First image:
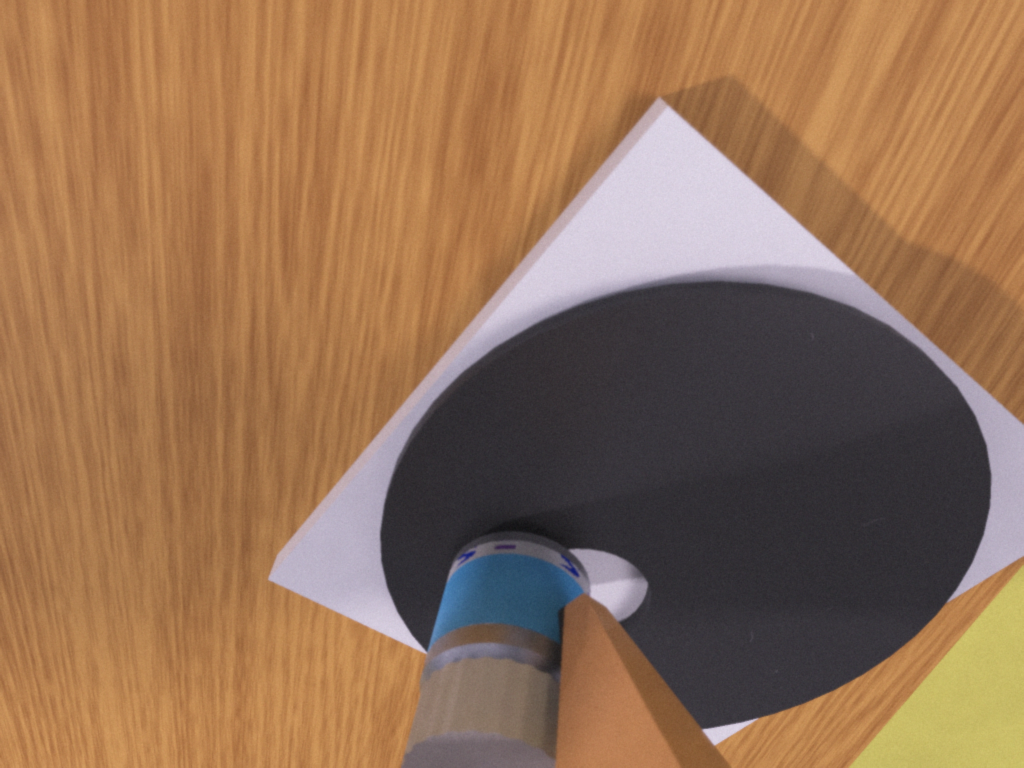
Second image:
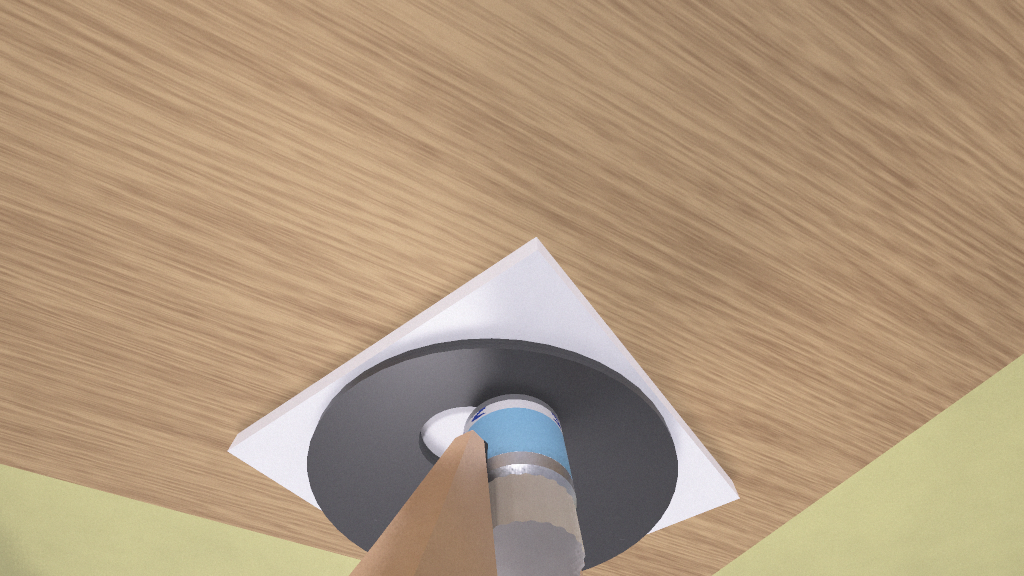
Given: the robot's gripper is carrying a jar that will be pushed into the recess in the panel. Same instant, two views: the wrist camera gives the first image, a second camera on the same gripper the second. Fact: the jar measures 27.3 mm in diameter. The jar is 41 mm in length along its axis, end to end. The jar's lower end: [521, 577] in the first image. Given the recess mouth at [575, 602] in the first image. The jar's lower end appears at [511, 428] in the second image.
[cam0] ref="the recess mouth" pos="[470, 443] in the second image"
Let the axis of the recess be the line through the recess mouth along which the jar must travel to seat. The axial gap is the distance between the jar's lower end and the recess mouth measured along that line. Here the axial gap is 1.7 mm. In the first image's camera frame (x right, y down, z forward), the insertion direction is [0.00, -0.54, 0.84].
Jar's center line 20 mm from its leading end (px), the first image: [506, 664]
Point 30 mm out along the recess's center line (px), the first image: [589, 745]
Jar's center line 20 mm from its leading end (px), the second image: [516, 484]
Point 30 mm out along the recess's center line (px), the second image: [462, 543]
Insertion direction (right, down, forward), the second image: [0.00, -0.54, 0.84]
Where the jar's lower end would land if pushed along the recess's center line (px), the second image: [511, 424]
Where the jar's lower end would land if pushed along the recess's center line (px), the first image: [520, 570]
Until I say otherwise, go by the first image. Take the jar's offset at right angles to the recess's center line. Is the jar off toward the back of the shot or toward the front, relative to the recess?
Toward the front
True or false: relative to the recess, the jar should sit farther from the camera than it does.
True
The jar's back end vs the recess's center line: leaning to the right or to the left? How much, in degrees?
7° left
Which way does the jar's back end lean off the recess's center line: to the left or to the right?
Left
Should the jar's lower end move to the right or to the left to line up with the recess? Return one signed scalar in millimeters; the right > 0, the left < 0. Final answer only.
10.6
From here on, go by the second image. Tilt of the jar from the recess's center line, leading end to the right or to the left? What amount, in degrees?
3° left
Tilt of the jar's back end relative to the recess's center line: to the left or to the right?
Right
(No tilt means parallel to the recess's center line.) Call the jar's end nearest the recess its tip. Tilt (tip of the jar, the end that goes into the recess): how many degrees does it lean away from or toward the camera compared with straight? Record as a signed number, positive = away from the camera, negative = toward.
7°
